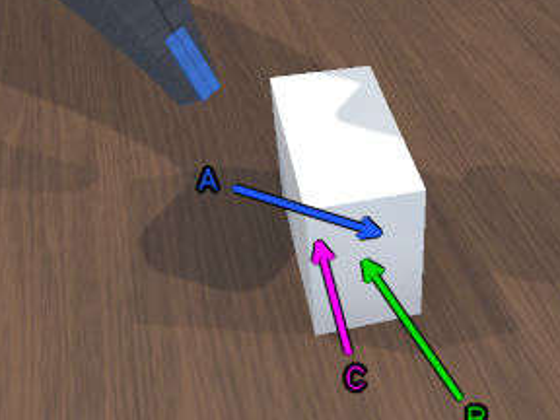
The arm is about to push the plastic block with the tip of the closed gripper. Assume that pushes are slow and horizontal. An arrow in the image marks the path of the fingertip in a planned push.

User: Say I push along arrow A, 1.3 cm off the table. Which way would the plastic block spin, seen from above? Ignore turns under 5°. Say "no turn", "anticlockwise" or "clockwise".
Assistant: clockwise
